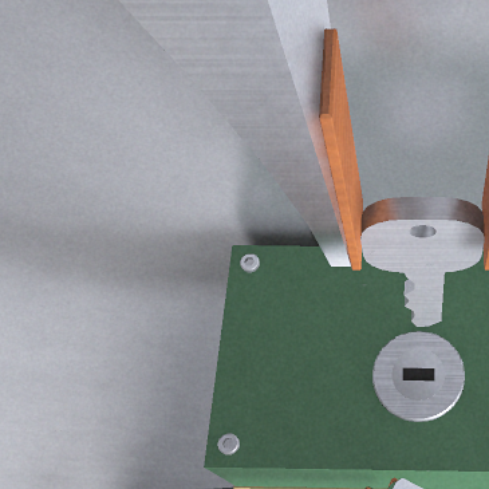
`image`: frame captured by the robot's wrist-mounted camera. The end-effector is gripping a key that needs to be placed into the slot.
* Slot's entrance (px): [418, 374]
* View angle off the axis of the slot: 16 degrees
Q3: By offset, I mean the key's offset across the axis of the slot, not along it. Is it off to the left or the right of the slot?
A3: right
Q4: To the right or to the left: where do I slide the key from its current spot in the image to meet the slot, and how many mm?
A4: To the left, 1.0 mm
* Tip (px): [422, 320]
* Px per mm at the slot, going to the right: 4.0
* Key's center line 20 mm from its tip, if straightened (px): [422, 280]
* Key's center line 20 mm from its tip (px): [422, 280]
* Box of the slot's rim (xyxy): [402, 367, 434, 381]
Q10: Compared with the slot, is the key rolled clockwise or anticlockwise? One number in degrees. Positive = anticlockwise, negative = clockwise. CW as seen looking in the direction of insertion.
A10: 1
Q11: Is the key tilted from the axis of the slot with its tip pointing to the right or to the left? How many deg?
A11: 0 degrees
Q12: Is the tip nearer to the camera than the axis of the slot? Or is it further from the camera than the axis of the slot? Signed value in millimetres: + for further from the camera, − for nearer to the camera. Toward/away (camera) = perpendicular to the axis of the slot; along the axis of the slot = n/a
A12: -0.6
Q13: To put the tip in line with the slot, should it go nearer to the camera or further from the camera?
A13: Further
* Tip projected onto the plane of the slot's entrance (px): [422, 376]
